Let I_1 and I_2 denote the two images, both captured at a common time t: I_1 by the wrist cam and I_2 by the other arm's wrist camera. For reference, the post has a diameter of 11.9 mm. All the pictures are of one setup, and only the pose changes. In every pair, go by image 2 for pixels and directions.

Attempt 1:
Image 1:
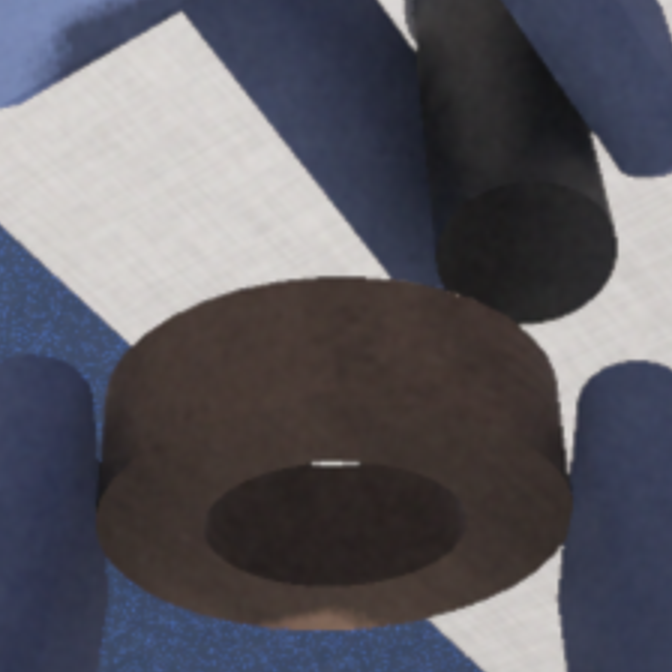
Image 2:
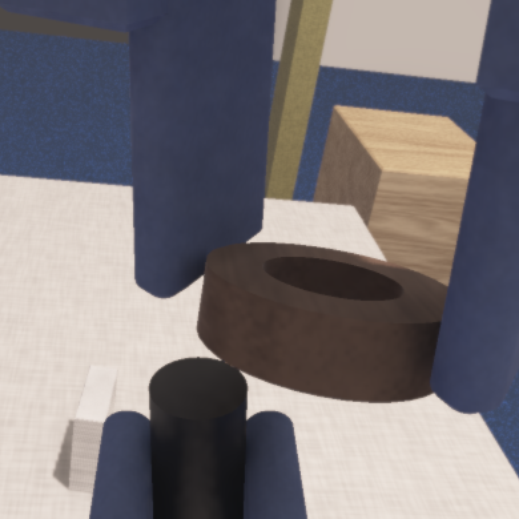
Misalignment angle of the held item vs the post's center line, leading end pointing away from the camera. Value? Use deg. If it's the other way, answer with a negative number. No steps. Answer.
-14.6

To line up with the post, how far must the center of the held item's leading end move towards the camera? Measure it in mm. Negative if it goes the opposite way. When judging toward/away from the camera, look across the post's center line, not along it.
-0.9

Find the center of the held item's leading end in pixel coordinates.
[319, 346]

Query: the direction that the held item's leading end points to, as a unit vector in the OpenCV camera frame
[-0.14, 0.97, 0.22]

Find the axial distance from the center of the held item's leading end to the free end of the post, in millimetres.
7.3 mm

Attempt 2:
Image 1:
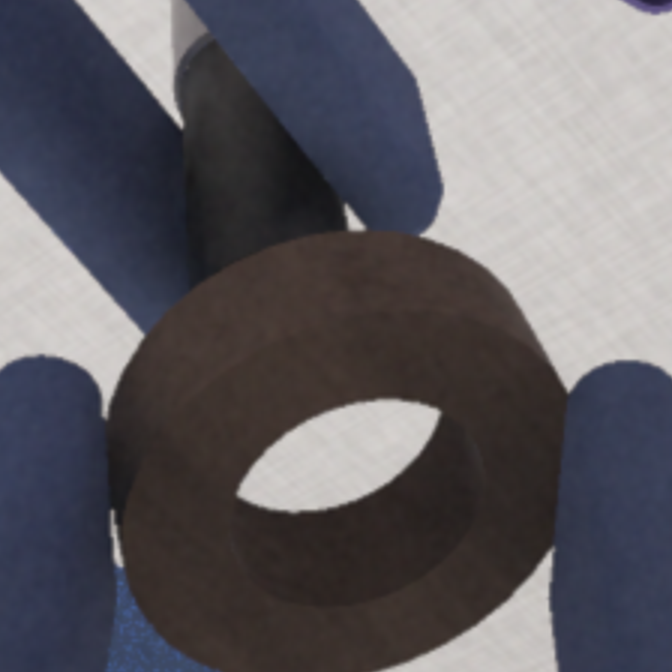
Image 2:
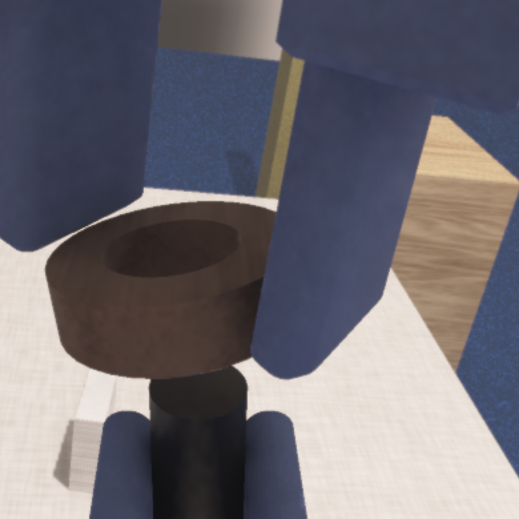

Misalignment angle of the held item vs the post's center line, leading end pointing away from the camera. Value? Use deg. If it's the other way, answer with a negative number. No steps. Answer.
-4.9

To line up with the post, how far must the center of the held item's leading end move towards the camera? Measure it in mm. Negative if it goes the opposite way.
1.2

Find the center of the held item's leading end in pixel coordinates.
[181, 311]

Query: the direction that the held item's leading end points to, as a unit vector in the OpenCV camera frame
[0.13, 0.92, 0.37]

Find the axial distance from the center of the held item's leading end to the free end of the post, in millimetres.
9.8 mm
